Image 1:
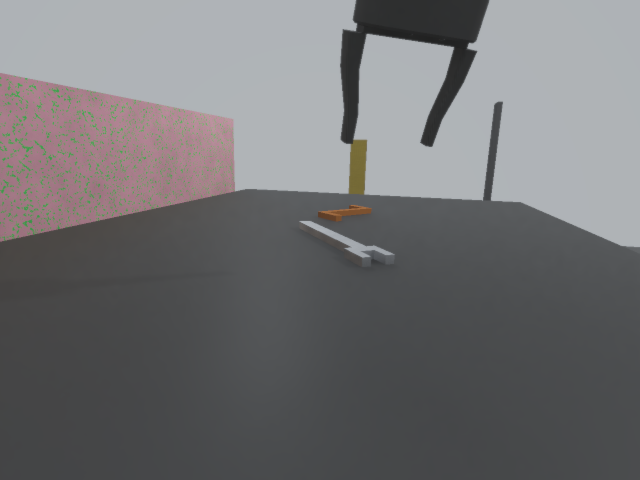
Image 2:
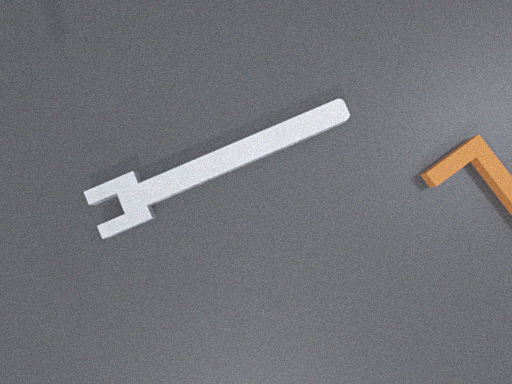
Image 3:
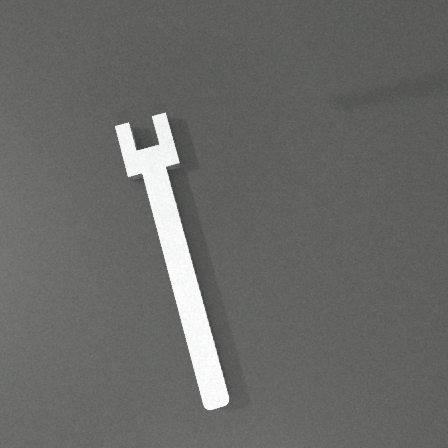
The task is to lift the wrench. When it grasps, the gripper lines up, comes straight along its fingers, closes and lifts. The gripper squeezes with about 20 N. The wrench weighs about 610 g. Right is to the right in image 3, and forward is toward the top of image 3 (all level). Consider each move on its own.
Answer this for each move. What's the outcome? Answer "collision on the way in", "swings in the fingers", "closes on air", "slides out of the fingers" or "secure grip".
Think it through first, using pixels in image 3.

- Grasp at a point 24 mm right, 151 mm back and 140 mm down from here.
Open fingertips: [127, 252] and [226, 227]
Their height above the table: 7 mm
Way in: clear.
The fingers overlap it by 8 mm from their tips.
Width at the pads: 21 mm
Once gripped, the pads press on it head-on.
Weight: about 610 g
Center of mass: [174, 243]
The pads can hold that.
Answer: secure grip

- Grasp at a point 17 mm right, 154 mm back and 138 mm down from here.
Open fingertips: [118, 255] and [218, 230]
Their height above the table: 10 mm
Way in: clear.
The fingers overlap it by 6 mm from their tips.
Width at the pads: 20 mm
Once gripped, the pads press on it head-on.
Weight: about 610 g
Center of mass: [174, 243]
The pads can hold that.
Answer: secure grip

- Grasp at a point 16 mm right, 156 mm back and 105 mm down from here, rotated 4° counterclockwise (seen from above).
Open fingertips: [108, 256] and [215, 222]
Their height above the table: 42 mm
Way in: clear.
Between the pads: nothing. They close 29 mm short of it.
Answer: closes on air

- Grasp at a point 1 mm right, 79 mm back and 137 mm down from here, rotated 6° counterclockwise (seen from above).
Open fingertips: [105, 175] and [199, 142]
Their height above the table: 10 mm
Way in: clear.
The fingers overlap it by 5 mm from their tips.
Width at the pads: 47 mm
Once gripped, the pads press on it about 5° from head-on.
Weight: about 610 g
Center of mass: [174, 243]
That's more twist than the pads can resist.
Answer: swings in the fingers

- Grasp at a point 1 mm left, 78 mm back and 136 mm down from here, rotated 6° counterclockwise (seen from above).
Open fingertips: [102, 174] and [196, 141]
Their height above the table: 11 mm
Way in: clear.
The fingers overlap it by 4 mm from their tips.
Width at the pads: 46 mm
Once gripped, the pads press on it about 10° from head-on.
Weight: about 610 g
Center of mass: [174, 243]
That's more twist than the pads can resist.
Answer: swings in the fingers

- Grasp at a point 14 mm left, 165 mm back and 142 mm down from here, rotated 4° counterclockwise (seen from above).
Open fingertips: [83, 271] and [181, 240]
Their height above the table: 6 mm
Way in: a finger hits the wrench at [182, 227].
Answer: collision on the way in
